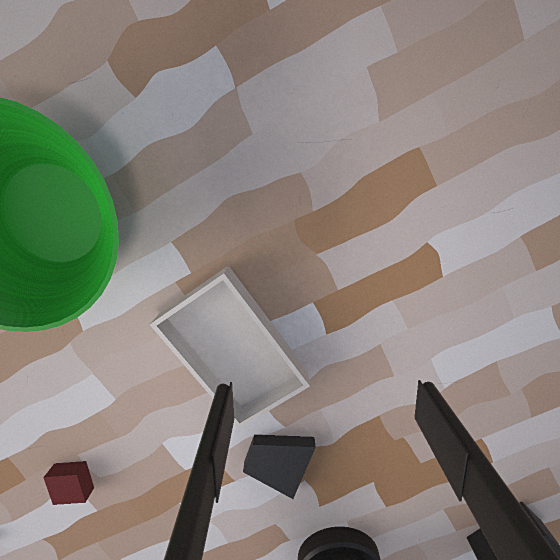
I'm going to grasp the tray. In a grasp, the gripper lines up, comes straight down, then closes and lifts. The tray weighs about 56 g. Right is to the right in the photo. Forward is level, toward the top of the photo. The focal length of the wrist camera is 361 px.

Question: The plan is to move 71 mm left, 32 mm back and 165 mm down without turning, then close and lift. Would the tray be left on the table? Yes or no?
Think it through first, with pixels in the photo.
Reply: Open fingertips: (176, 316) and (260, 315)
Their height above the table: 11 mm
Way in: a finger hits the tray at (259, 327).
Answer: Yes
